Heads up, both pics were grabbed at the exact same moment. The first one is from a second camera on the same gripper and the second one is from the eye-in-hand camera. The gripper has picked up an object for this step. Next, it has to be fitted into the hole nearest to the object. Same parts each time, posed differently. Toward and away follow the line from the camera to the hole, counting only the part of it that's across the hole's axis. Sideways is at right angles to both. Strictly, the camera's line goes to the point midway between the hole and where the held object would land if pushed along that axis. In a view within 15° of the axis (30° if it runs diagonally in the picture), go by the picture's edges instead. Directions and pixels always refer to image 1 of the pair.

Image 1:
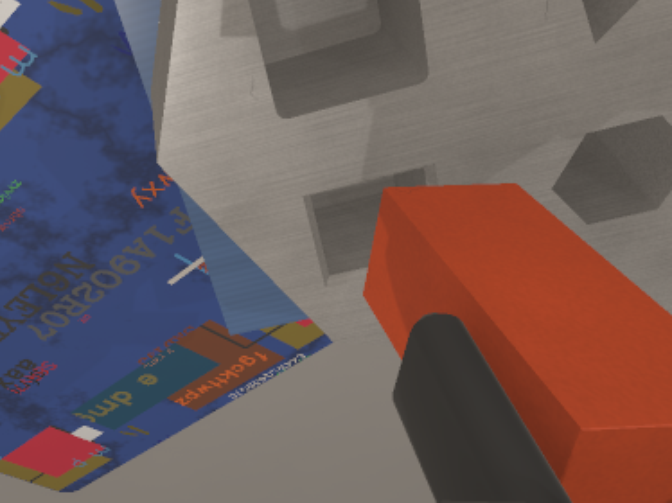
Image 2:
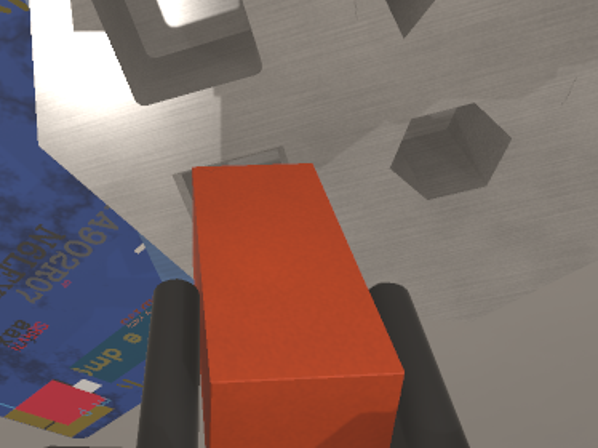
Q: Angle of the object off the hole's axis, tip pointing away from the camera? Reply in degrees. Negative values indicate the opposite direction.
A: 0.2
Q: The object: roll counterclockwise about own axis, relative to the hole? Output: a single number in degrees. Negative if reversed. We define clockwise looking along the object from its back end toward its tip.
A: -18.3
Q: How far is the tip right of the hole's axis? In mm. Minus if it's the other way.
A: 10.0
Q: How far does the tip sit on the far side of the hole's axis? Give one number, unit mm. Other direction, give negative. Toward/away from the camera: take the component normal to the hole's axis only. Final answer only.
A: -15.2
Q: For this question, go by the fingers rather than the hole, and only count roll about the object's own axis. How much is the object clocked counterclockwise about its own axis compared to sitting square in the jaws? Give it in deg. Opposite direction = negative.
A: 0.1
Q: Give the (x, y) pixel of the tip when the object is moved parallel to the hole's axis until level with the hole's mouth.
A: x=390, y=170

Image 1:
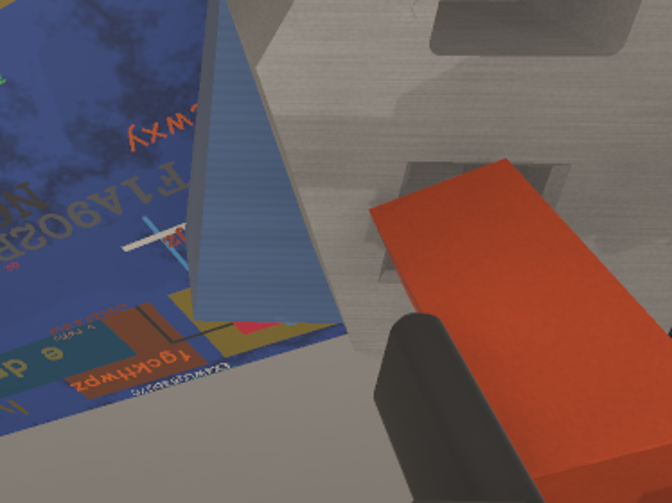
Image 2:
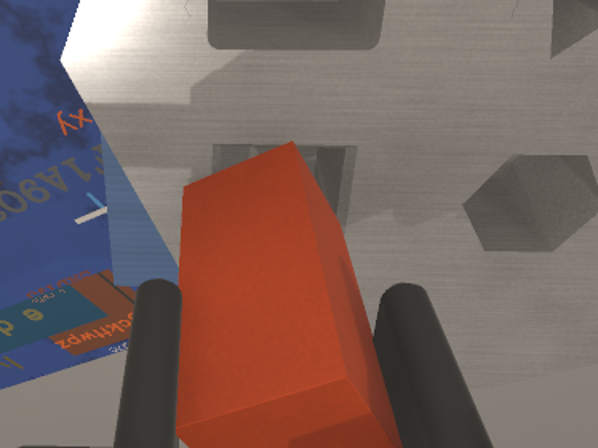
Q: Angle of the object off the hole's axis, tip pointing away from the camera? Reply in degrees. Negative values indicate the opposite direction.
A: -1.9
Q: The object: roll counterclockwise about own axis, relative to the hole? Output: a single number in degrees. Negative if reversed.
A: 28.5
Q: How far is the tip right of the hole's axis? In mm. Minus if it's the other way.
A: -3.0
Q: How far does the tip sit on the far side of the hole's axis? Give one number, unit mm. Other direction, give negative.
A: -2.9
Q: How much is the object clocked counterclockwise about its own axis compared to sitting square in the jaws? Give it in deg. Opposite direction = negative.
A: 28.5
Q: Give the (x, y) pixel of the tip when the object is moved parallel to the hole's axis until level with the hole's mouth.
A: x=449, y=225

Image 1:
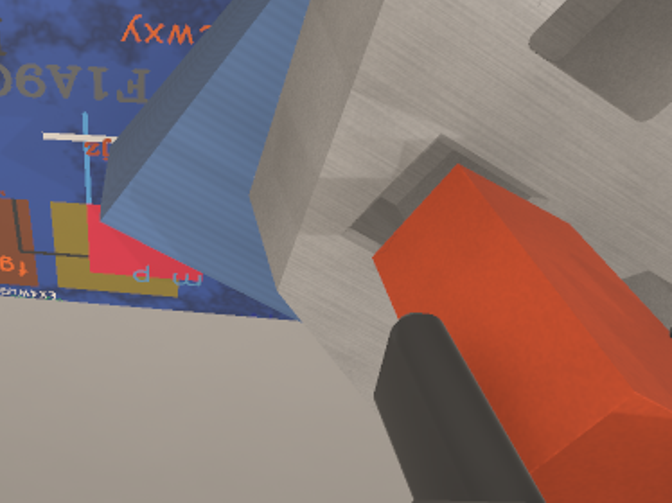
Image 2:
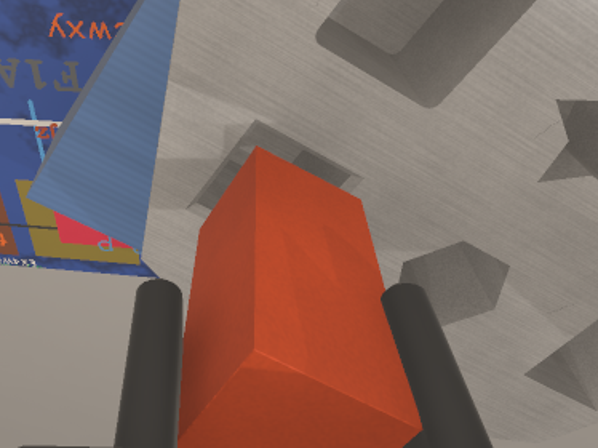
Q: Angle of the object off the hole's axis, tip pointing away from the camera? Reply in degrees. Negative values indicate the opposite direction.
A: 5.2
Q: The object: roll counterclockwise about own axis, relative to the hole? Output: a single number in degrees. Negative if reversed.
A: 4.0
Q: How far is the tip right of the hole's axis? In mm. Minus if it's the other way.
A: 1.4
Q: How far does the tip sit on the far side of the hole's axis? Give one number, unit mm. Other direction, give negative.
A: -1.8
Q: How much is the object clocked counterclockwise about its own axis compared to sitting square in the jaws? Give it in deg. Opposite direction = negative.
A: -27.7
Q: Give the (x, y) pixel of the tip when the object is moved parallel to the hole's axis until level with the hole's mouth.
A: x=445, y=209

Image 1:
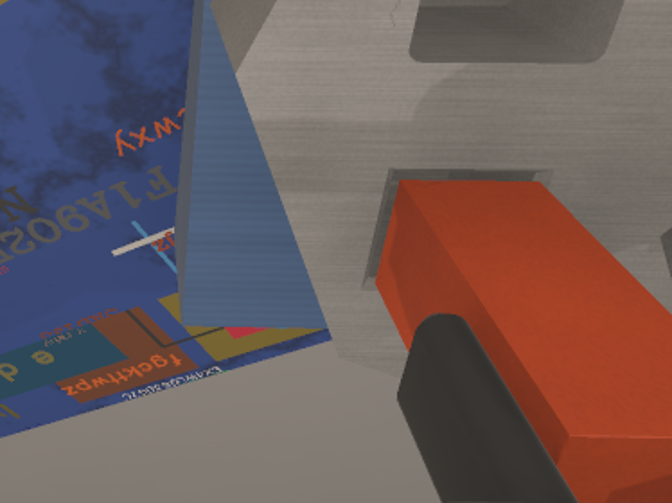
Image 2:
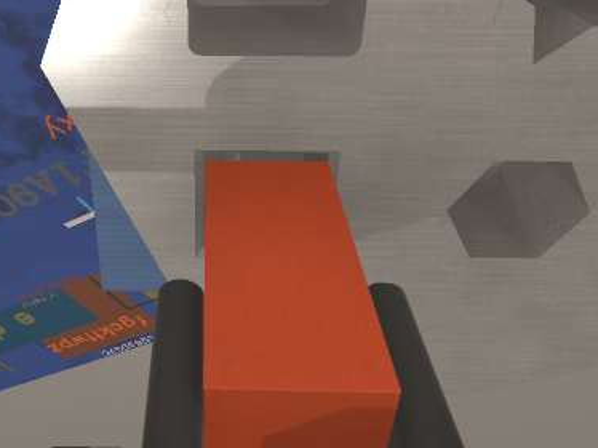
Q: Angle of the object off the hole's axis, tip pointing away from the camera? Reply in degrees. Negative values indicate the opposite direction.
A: 0.0
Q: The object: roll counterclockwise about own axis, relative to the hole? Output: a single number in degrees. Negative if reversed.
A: 0.0
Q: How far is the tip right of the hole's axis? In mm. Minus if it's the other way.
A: 0.0
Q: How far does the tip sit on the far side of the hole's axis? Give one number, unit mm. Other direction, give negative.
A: 0.0
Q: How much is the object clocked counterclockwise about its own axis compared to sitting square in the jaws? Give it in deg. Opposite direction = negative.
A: 0.0
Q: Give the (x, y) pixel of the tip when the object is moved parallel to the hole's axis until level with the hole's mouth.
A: x=452, y=233

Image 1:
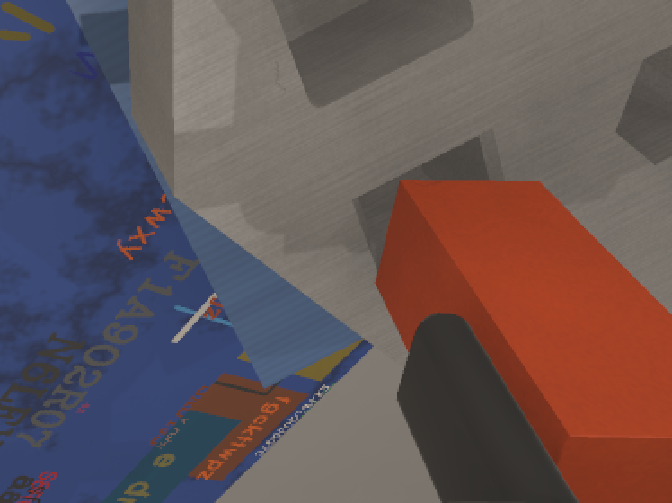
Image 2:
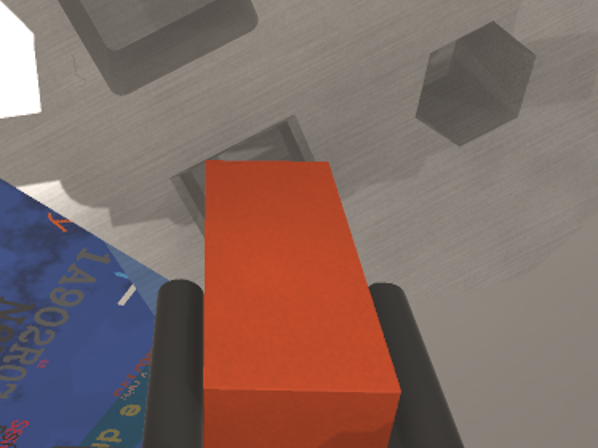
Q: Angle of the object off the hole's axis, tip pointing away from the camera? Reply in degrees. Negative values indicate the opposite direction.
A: 5.4
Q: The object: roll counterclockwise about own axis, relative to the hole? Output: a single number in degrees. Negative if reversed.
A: -24.5
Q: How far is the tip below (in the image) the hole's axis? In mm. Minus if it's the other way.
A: 0.2
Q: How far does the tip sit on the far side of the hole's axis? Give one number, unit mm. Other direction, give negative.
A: 0.3
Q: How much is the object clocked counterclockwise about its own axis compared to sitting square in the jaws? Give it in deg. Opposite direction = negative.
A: 0.0
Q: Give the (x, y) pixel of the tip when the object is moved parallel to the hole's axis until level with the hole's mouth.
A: x=439, y=223
